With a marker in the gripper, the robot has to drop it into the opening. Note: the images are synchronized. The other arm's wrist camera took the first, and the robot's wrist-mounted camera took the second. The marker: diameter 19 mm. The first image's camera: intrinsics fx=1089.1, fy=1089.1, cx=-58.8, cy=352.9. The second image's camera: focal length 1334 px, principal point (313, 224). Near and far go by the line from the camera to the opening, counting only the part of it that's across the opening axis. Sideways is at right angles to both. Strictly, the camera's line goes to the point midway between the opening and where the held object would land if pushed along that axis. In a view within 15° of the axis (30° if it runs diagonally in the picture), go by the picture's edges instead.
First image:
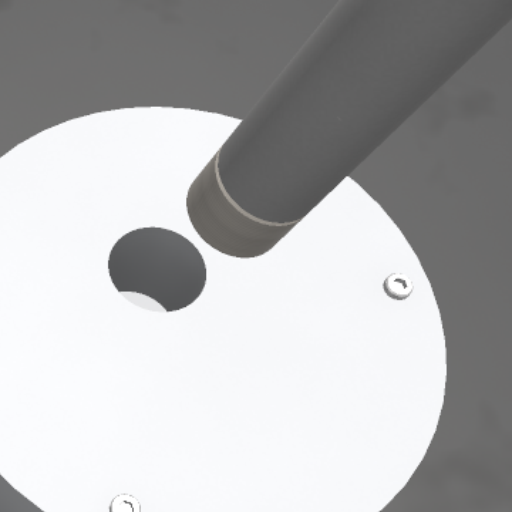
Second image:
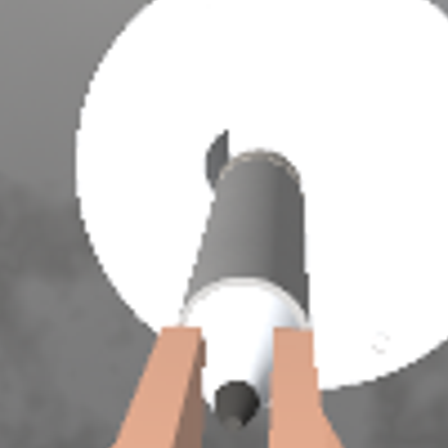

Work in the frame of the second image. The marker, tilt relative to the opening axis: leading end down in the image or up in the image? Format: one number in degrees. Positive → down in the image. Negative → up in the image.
4
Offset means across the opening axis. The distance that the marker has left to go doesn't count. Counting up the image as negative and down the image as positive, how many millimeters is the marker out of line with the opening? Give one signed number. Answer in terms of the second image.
-2.2 mm
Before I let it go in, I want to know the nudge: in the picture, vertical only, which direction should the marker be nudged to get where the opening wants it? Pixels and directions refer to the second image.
Down
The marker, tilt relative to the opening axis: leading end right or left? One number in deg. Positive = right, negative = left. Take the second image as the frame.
-9
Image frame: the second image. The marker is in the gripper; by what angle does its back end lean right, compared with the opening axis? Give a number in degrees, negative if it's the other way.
9
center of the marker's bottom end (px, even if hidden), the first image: (232, 214)
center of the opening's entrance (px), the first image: (157, 268)
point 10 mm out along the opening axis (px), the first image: (168, 243)
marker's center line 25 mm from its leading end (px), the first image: (300, 140)
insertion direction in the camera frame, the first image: [-0.05, 0.45, 0.89]
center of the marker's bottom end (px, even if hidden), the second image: (259, 191)
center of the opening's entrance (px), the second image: (246, 168)
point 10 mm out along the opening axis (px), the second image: (238, 178)
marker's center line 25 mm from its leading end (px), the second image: (257, 214)
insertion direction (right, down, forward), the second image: [0.14, -0.28, 0.95]
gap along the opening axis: 28.0 mm
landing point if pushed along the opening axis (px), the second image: (281, 160)
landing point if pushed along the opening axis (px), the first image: (194, 290)
